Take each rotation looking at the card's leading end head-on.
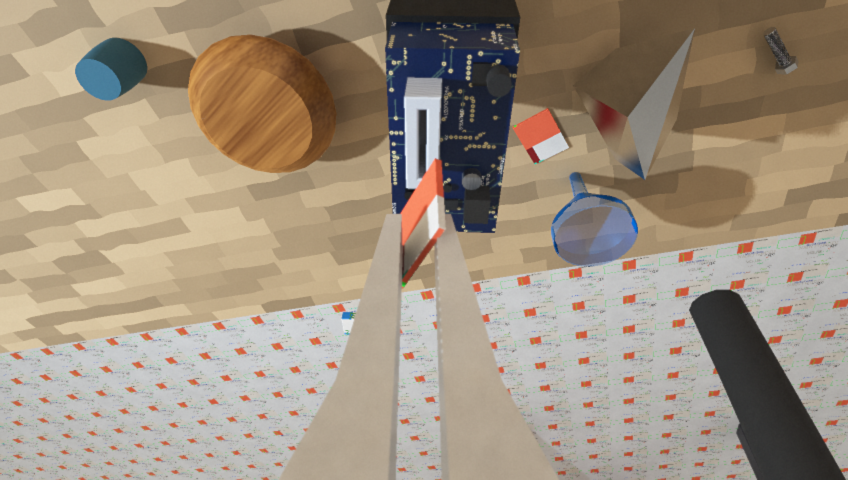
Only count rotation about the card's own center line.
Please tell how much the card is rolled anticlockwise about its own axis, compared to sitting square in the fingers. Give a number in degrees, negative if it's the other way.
27
